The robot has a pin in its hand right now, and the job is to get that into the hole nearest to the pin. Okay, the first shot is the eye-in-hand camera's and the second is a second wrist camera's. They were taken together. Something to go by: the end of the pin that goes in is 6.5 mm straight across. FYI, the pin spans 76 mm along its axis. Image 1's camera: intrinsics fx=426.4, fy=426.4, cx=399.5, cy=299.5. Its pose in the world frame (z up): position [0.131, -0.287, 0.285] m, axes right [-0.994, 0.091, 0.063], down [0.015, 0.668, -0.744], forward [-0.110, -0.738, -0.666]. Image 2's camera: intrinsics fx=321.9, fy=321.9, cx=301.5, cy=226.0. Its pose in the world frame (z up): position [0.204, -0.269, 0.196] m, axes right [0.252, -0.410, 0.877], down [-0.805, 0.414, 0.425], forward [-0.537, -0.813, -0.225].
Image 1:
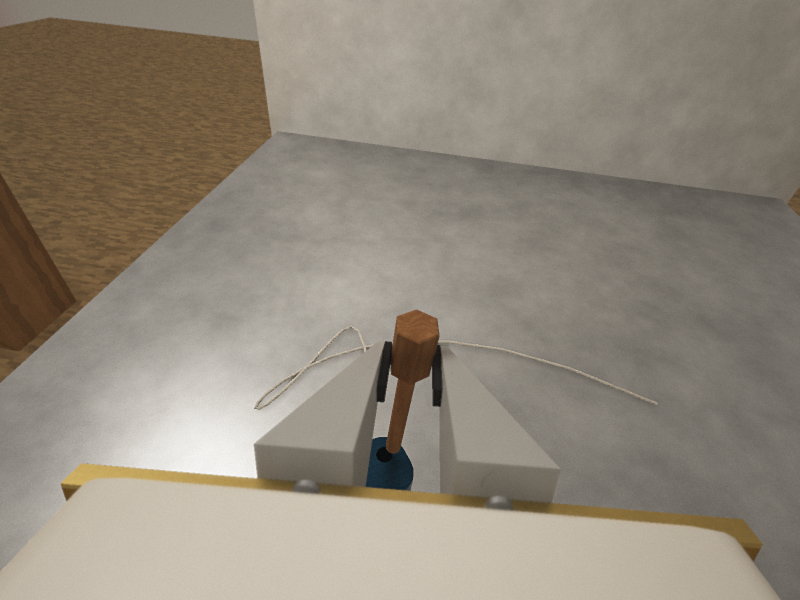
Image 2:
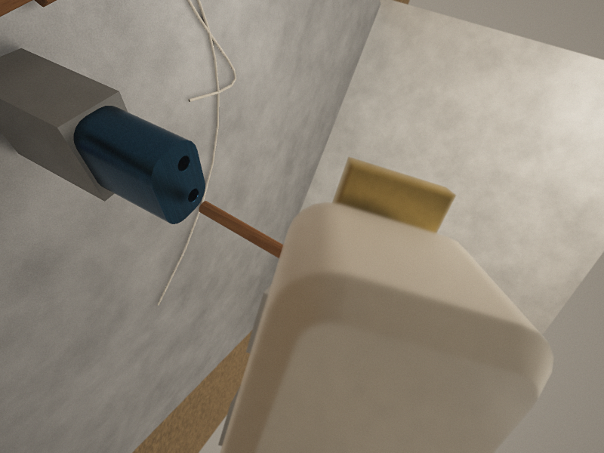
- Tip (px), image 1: x=393, y=446
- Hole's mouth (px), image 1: x=384, y=454
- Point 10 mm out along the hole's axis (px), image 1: x=385, y=442
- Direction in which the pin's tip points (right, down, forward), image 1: [-0.11, 0.74, 0.67]
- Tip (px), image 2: x=203, y=206
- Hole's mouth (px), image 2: x=193, y=195
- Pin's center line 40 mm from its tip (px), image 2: x=271, y=246
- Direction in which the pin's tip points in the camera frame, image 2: [-0.86, -0.47, 0.21]
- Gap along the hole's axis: 6.3 mm
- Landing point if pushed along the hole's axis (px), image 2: x=193, y=201
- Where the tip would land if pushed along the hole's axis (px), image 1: x=392, y=453
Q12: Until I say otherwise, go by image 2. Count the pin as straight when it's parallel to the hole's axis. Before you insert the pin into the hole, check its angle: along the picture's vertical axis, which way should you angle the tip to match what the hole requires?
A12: Down
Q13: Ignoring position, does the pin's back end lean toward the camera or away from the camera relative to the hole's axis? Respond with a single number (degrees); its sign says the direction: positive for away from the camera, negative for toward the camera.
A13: 1
